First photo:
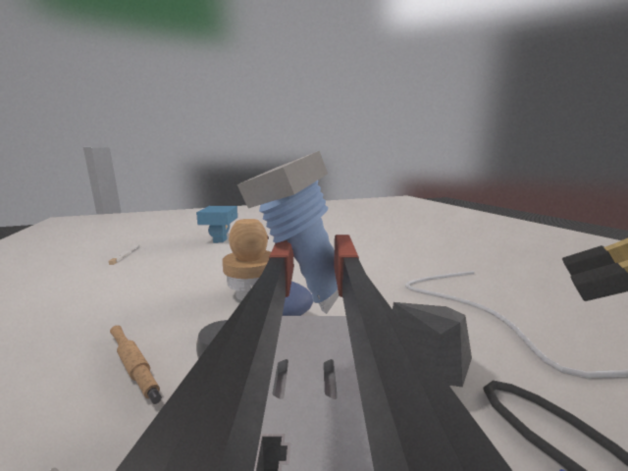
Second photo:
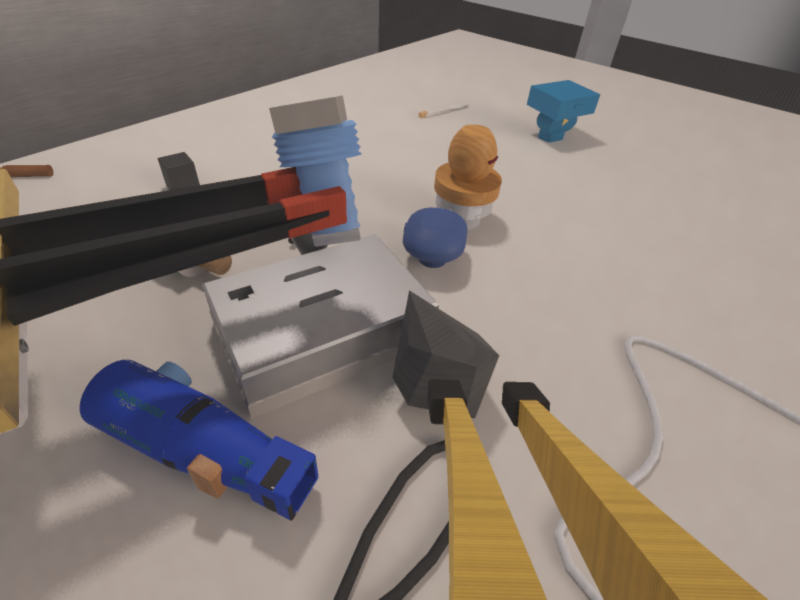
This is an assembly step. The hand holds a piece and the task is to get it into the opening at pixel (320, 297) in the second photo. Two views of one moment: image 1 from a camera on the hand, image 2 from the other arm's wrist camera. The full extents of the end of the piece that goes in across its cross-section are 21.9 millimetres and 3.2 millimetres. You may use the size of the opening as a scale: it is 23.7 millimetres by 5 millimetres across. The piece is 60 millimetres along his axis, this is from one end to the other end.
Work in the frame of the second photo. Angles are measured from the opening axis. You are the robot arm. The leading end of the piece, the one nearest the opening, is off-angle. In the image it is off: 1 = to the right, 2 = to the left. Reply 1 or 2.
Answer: 1
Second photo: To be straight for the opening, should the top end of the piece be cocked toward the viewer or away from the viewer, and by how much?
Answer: Toward the viewer, 20°
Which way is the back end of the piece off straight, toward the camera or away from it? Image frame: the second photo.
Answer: Away from the camera, by 20°.
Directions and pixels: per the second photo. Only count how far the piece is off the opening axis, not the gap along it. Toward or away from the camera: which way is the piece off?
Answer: Away from the camera
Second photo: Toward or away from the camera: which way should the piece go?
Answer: Toward the camera
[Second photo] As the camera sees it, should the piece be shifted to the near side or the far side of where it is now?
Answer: the near side
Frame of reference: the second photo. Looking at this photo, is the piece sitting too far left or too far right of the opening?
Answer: It's sitting too far right.
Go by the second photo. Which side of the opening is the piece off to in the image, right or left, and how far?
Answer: Right, 10.3 mm
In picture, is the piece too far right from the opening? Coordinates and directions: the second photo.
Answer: Yes
